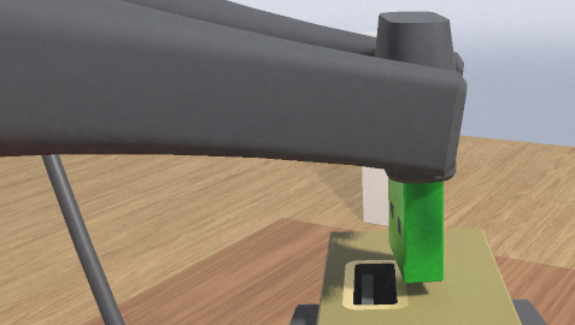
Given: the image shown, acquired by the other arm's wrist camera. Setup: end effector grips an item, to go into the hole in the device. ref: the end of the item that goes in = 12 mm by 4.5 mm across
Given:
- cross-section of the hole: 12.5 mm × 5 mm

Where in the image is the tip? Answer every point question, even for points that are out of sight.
(414, 262)
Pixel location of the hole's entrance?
(375, 283)
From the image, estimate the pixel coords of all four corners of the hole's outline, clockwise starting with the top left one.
(354, 264), (394, 263), (397, 304), (352, 305)
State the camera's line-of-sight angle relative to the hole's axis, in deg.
68
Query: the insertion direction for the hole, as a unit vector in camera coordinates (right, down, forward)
[0.03, 0.99, 0.14]
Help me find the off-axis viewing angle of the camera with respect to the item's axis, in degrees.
67
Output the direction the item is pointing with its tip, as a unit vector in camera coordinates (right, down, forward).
[0.02, 0.99, 0.17]
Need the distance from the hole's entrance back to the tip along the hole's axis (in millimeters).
2.1
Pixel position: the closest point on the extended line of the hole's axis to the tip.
(374, 266)
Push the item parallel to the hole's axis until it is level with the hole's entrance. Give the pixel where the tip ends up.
(415, 278)
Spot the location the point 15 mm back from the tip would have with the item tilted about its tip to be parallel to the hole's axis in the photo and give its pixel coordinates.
(411, 139)
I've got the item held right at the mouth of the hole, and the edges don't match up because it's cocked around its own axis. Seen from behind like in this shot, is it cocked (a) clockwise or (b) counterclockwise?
b
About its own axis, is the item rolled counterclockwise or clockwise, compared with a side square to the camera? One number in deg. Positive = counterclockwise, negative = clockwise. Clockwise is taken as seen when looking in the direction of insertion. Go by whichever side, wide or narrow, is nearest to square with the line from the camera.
+10
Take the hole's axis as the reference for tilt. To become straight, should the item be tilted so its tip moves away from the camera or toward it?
It should be tilted so its tip moves toward the camera.
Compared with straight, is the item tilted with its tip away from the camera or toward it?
It's tilted with its tip away from the camera.
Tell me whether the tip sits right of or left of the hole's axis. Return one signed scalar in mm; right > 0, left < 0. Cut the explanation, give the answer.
+4.8
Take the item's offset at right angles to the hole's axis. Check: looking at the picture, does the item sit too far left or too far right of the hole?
Too far right
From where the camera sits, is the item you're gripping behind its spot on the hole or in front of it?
Behind
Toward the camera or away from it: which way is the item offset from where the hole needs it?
Away
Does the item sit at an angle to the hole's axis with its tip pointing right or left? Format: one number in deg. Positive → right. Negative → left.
-1
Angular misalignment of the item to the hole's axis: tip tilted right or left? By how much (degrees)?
1° left
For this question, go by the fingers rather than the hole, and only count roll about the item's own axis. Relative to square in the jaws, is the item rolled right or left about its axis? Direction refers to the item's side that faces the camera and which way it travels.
Right
